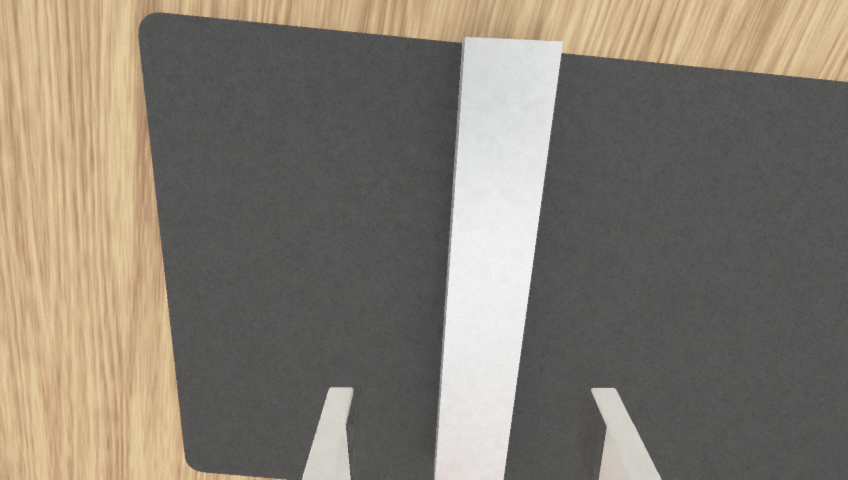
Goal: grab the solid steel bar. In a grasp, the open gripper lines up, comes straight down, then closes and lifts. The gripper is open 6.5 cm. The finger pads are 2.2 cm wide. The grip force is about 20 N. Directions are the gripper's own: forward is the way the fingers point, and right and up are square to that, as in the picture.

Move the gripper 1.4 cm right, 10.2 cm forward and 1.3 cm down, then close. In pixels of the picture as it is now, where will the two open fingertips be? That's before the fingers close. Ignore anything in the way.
(419, 292) and (550, 291)

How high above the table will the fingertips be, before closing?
0.8 cm

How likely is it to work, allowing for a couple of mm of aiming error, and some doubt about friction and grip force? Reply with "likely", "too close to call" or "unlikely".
too close to call

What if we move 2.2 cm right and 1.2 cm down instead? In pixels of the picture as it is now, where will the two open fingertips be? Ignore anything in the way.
(437, 445) and (648, 446)

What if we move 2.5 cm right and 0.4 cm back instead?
(446, 423) and (669, 424)

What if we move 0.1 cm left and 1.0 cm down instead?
(362, 438) and (573, 439)

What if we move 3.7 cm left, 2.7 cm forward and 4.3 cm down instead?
(283, 452) and (452, 453)

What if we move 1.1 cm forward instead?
(367, 390) and (570, 391)

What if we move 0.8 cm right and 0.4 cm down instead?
(391, 424) and (605, 425)

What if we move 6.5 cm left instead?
(151, 412) and (363, 413)

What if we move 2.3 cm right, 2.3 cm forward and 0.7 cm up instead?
(437, 350) and (630, 350)
